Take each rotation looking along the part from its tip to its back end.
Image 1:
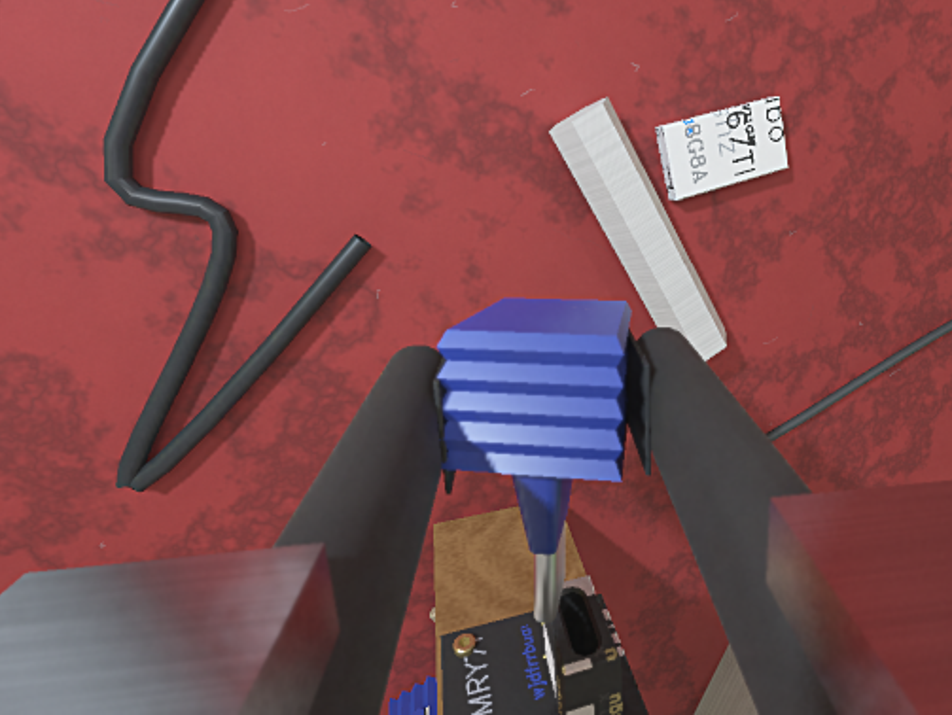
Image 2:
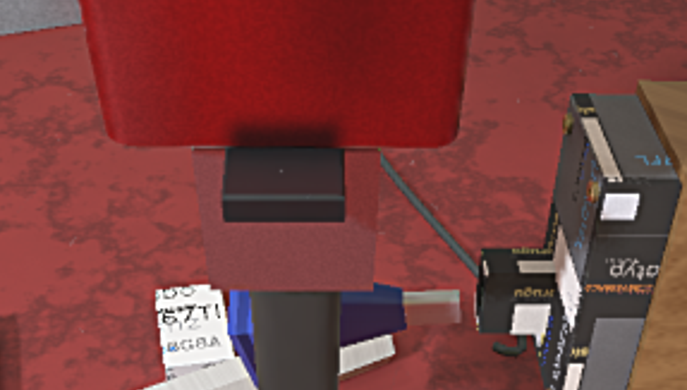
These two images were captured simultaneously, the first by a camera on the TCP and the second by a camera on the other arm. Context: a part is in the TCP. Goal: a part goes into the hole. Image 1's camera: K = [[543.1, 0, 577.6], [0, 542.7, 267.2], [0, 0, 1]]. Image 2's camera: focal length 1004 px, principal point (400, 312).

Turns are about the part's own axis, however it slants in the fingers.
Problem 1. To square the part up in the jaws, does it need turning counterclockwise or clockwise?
clockwise
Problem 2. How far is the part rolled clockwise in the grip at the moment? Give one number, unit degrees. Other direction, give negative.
-12
